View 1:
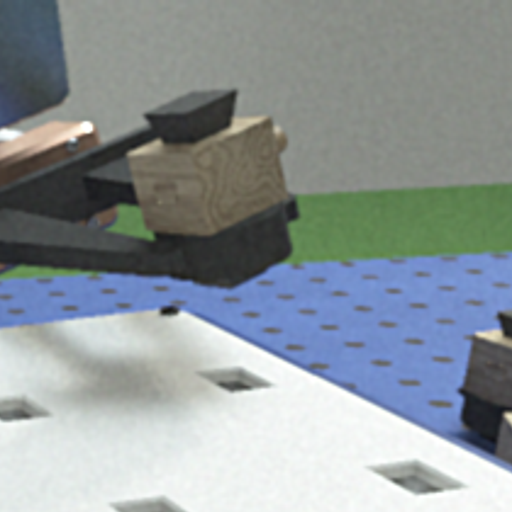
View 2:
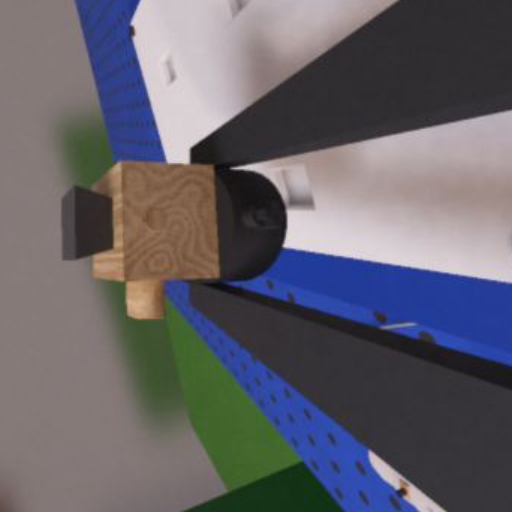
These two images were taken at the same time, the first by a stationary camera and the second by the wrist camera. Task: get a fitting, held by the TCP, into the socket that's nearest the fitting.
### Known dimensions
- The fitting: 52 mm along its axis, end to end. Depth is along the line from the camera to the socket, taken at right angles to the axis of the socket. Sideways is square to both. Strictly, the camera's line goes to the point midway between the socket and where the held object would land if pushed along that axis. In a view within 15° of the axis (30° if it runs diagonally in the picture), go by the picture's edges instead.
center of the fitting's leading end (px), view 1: (230, 278)
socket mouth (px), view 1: (235, 379)
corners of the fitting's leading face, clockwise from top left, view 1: (194, 285), (229, 268), (266, 272), (231, 289)
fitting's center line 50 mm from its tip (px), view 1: (191, 109)
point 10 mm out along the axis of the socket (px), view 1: (239, 345)
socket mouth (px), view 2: (290, 188)
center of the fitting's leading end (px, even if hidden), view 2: (251, 226)
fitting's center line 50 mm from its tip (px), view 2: (76, 226)
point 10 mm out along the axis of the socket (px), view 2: (263, 196)
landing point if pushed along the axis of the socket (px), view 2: (327, 201)
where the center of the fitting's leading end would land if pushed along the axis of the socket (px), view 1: (220, 360)
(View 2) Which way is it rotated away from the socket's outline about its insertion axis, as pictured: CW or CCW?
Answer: CCW
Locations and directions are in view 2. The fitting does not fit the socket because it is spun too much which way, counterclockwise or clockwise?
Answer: counterclockwise
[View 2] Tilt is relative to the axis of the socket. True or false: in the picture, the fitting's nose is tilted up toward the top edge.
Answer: False
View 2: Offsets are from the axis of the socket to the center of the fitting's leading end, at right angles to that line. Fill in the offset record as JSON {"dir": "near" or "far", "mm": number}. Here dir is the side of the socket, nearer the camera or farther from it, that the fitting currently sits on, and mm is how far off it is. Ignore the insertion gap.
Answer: {"dir": "near", "mm": 15.1}
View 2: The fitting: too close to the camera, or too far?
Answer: Too close
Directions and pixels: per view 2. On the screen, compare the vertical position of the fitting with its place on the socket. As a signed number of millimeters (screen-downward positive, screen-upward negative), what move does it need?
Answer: -7.3 mm
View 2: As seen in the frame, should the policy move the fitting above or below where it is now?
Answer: Above
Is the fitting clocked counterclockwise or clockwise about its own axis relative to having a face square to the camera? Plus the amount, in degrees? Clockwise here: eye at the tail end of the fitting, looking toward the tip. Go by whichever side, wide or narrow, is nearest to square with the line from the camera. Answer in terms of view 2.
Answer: counterclockwise, 5°
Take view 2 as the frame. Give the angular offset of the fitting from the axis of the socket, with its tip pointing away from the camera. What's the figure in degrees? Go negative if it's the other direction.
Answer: 10
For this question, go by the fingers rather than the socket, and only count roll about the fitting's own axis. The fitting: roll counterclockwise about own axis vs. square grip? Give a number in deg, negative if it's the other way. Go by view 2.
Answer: 6
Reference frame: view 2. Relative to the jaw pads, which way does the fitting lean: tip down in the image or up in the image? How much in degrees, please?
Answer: 0°
